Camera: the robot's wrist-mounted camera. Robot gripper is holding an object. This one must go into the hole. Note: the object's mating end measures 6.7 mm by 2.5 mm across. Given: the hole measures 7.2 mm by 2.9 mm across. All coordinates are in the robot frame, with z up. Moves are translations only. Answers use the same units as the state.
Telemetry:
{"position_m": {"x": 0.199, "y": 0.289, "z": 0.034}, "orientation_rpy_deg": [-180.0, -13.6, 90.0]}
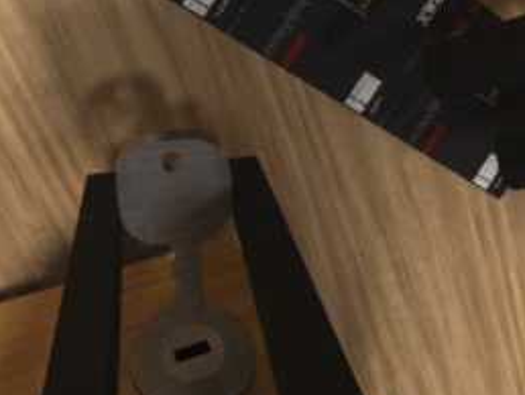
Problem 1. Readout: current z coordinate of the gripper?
0.034 m
